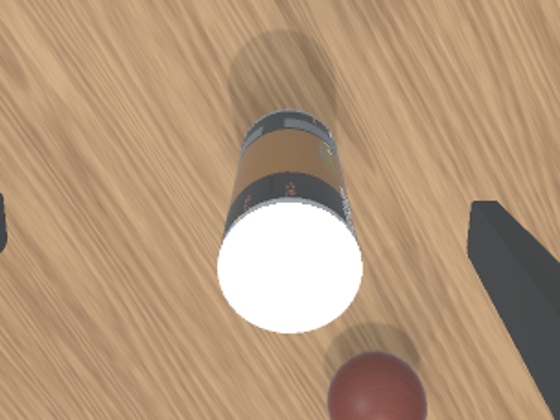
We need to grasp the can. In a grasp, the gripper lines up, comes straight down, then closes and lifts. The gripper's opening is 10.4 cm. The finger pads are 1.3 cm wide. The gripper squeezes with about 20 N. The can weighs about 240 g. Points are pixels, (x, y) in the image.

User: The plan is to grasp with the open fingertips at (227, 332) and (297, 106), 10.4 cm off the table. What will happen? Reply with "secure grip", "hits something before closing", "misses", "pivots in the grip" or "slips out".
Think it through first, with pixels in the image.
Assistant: Way in: clear.
The fingers overlap it by 3.0 cm from their tips.
Width at the pads: 5.1 cm
Once gripped, the pads press on it about 15° from head-on.
Weight: about 240 g
Center of mass: (289, 200), 1.3 cm horizontally from the middle of where it's gripped
The pads can hold that.
Answer: secure grip
